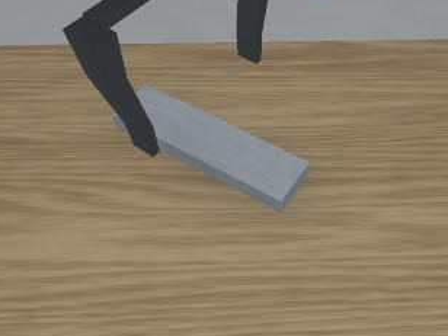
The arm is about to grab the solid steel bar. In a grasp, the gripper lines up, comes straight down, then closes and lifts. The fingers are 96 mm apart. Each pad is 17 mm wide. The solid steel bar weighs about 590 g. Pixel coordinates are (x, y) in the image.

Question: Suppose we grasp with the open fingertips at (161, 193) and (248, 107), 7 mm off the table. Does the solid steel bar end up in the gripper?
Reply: Yes.
